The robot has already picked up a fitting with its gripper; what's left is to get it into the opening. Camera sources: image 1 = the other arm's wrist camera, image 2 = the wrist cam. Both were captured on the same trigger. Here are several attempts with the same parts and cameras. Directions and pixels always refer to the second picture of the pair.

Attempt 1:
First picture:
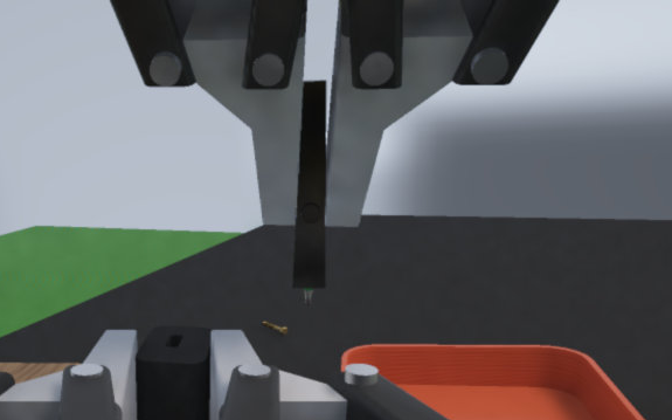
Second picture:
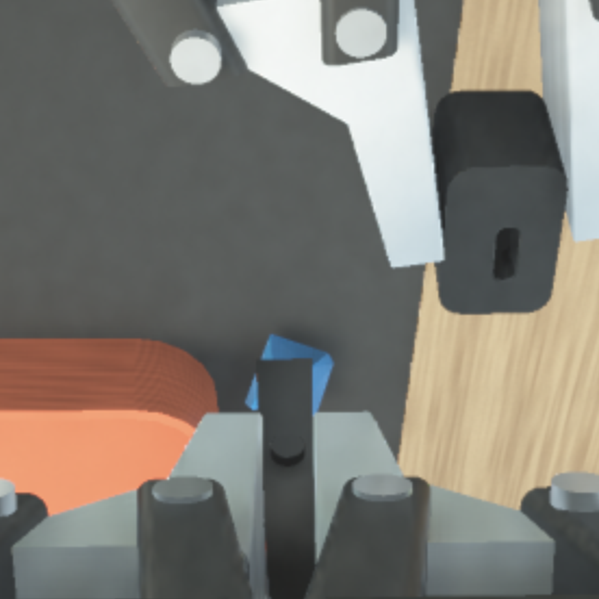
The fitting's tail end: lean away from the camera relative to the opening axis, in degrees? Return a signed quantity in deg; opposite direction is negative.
-1

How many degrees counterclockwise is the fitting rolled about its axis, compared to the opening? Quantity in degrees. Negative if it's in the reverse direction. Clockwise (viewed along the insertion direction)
0

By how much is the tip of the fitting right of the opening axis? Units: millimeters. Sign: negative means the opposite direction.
-26

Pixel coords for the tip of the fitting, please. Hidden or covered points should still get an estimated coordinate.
[283, 381]

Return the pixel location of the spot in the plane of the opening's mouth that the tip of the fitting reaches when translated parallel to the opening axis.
[283, 358]

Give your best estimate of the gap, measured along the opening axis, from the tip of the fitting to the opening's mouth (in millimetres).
4 mm

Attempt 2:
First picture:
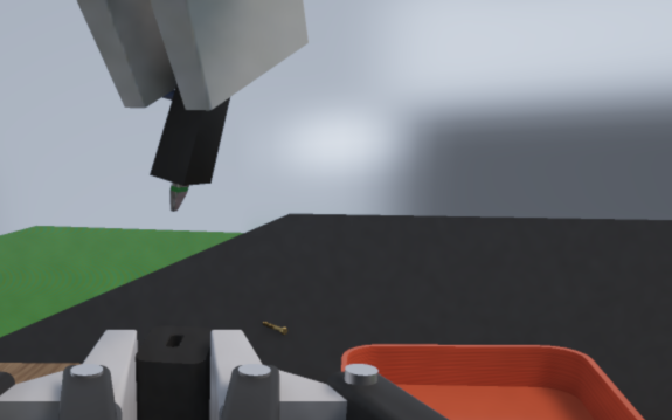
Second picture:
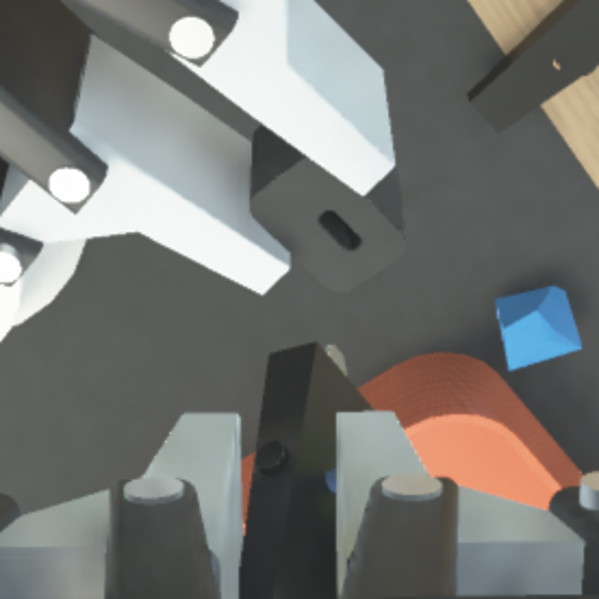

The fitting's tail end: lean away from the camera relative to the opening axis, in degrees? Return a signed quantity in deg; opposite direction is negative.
+11

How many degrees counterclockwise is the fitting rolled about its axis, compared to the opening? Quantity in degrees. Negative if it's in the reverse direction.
-11

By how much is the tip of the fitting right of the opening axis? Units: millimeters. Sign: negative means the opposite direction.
-1

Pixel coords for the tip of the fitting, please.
[336, 350]

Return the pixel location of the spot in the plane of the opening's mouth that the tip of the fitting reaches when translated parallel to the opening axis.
[331, 225]

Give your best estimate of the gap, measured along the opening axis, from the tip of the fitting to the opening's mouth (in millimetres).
24 mm

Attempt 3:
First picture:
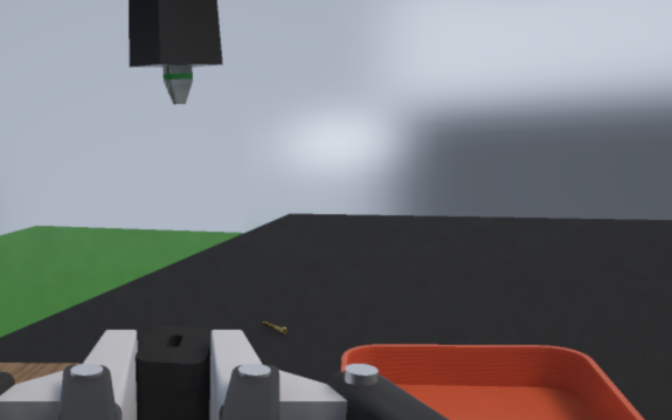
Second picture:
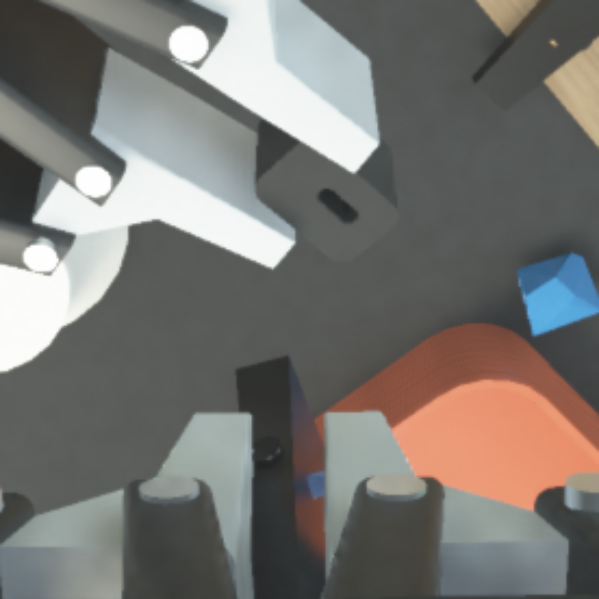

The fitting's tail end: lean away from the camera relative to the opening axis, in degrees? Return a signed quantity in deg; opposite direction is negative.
-2

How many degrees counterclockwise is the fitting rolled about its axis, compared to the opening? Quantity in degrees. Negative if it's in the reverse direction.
-29

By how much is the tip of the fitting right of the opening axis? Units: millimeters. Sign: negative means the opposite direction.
-7

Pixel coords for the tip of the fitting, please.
[281, 381]

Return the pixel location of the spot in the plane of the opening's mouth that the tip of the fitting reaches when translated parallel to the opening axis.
[283, 183]

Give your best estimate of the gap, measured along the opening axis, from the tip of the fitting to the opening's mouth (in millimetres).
42 mm

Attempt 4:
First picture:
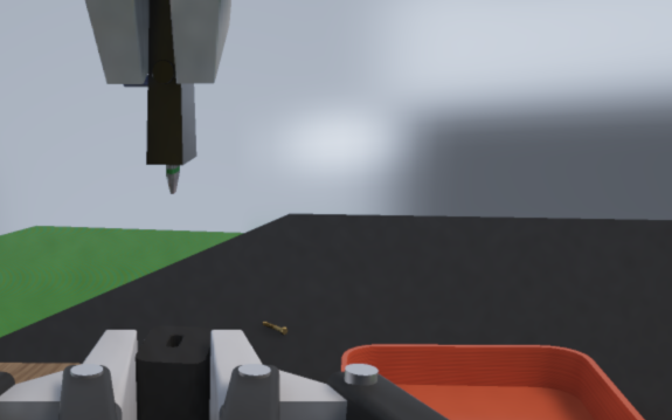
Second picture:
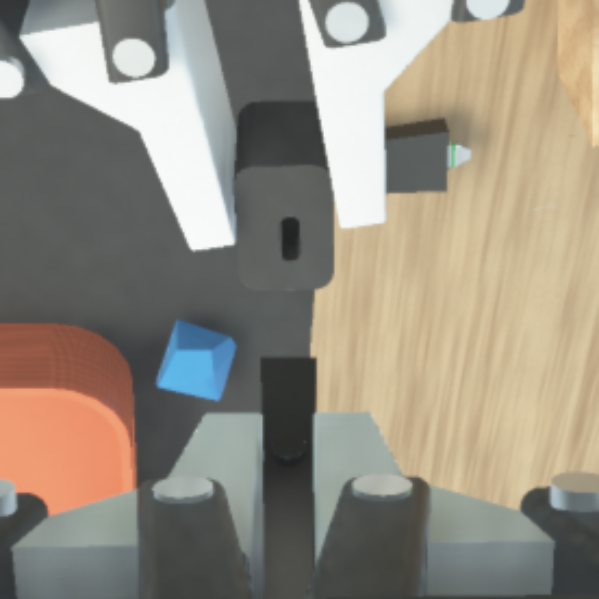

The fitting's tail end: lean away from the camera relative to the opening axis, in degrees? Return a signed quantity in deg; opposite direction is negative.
0

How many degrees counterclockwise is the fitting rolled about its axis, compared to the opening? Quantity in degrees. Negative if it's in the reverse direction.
0

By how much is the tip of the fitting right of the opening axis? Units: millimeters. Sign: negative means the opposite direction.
0

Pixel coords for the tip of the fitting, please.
[290, 377]

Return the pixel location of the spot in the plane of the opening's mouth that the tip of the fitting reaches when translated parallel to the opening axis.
[290, 240]

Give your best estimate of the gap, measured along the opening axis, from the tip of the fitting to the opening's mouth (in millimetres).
27 mm

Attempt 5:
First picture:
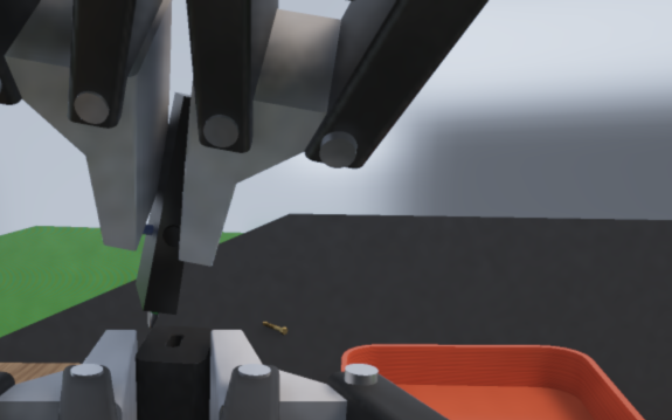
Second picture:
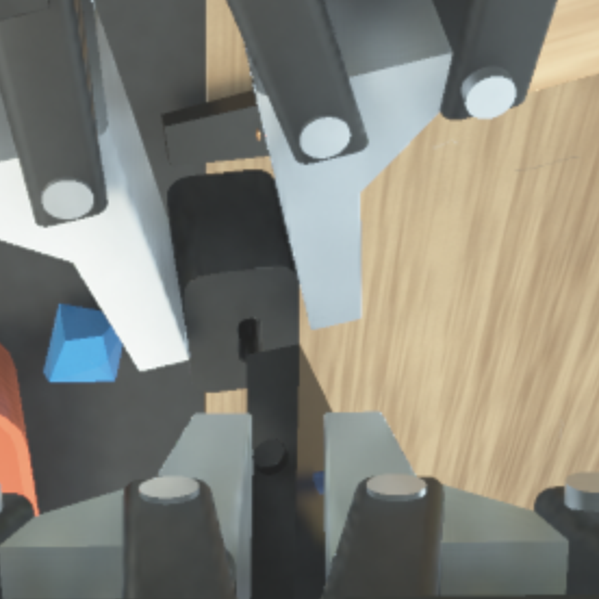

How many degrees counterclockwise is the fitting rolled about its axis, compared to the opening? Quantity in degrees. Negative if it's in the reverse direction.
+18

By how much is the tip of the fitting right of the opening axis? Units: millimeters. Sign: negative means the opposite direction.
+5

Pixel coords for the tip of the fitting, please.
[296, 356]

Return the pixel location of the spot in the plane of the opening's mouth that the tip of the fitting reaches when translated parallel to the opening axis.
[292, 341]

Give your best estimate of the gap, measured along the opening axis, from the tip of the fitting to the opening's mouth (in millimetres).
2 mm
